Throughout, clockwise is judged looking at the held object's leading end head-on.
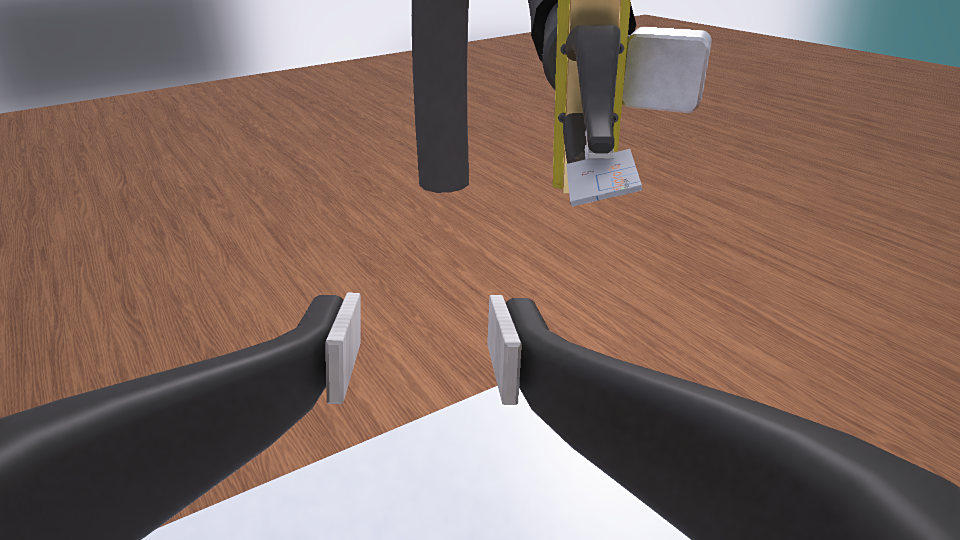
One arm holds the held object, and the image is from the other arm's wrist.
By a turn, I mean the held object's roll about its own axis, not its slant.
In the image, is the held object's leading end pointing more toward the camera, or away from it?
Toward

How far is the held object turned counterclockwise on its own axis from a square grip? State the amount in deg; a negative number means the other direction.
+15
